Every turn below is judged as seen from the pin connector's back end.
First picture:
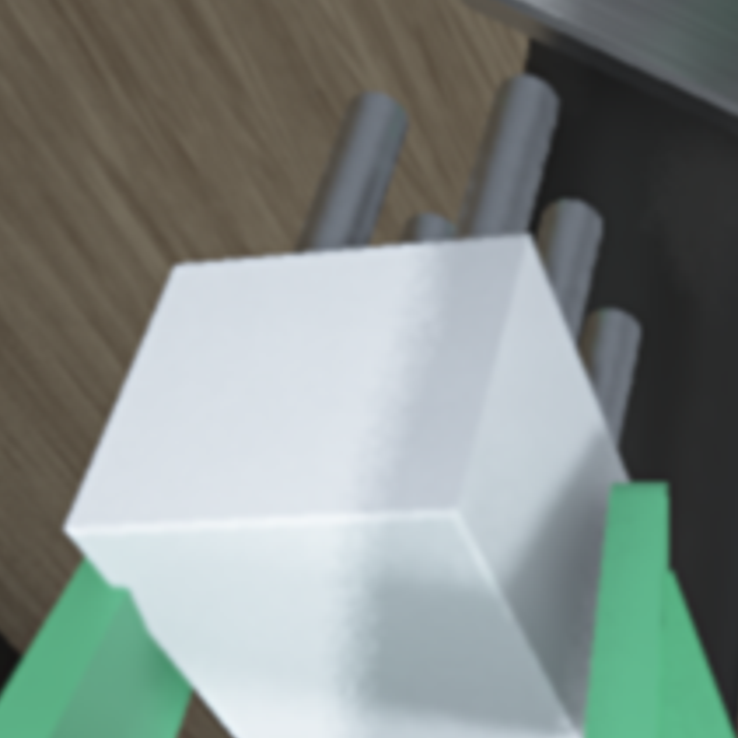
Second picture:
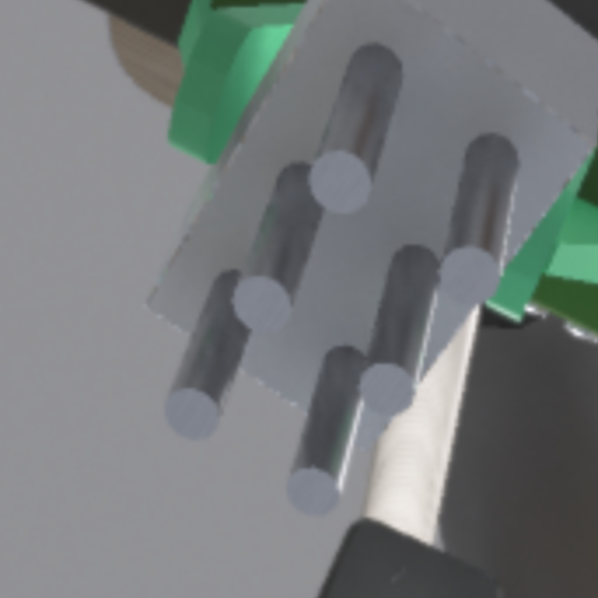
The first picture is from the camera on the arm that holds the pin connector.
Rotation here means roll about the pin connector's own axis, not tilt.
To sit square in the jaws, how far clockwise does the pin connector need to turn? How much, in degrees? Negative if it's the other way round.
13
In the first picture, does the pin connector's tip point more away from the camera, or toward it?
Away
